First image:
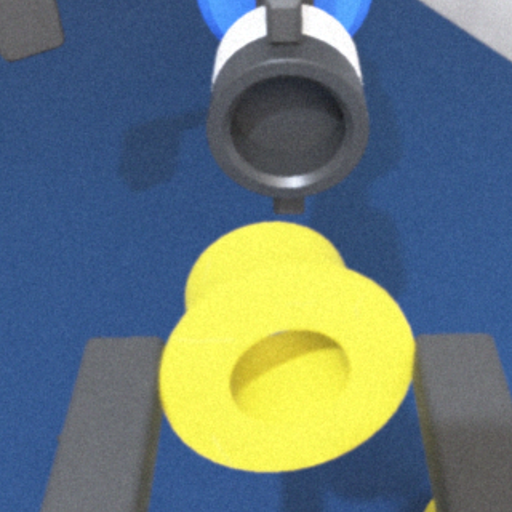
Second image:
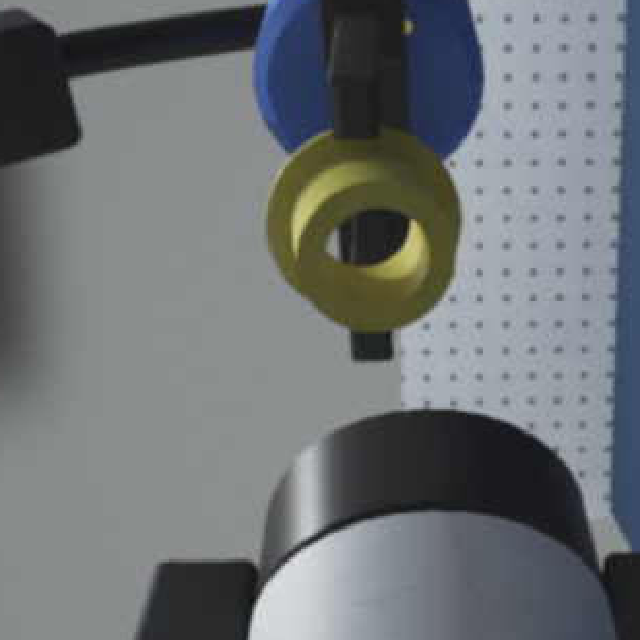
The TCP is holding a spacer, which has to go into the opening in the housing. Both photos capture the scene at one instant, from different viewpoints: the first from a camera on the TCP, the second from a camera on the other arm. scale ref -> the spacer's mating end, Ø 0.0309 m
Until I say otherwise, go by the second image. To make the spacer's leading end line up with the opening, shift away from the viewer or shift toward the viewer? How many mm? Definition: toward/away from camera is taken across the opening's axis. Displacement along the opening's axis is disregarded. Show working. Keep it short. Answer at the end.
The second image: leading end at (377, 258), opening at (426, 531)
The first image: leading end at (267, 293), opening at (287, 133)
Let g be the gap along the axis, d the offset away from the second image's camera, and s the offset to the right in the second image
s ≈ -6.9 mm
In the second image it looks 51.8 mm out along the axis: 0.71 g - 0.7 d - 0.03 s = 51.8
In the first image it looks -4.4 mm across the axis (right is positive): 1.0 d + 0.02 s = -4.4
Solving: g = 68.5 mm, d = -4.3 mm
So: Away, 4.3 mm
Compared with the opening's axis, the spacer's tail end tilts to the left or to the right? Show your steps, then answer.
Leading end at (377, 258)
20 mm back along its center line: (366, 227)
If it were straight, that would be at (378, 211)
The difference has a component of 12.1 px to the left
At about 4.79 px/mm, that's 12.1 / 4.79 = 2.5 mm
Its tail end leans asin(2.5 / 20) = 7° that way, so its leading end points to the right
So: Left
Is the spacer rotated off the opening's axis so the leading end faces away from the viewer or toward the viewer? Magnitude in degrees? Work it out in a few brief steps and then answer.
Leading end at (377, 258)
20 mm back along its center line: (366, 227)
If it were straight, that would be at (378, 211)
The difference has a component of 15.1 px away from the viewer
At about 4.3 px/mm, that's 15.1 / 4.3 = 3.5 mm
Its tail end leans asin(3.5 / 20) = 10° that way, so its leading end points toward the viewer
So: Toward, 10°
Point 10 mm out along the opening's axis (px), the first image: (288, 154)
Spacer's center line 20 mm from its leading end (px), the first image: (286, 363)
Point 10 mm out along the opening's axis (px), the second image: (424, 482)
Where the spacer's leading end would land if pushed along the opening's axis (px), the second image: (374, 510)
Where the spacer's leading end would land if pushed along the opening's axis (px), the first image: (270, 111)
